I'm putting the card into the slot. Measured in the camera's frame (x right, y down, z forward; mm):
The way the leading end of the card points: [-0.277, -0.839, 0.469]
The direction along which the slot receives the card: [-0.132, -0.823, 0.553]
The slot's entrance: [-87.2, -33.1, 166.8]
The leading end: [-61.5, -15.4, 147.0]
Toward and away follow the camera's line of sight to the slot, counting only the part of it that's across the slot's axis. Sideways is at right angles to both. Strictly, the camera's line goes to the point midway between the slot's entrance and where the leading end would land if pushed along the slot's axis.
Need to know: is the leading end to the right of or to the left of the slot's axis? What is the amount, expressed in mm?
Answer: Right, 16.7 mm
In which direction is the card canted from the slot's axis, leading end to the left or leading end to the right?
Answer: Left
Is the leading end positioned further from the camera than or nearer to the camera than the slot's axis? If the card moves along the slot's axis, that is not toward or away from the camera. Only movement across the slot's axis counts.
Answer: Nearer
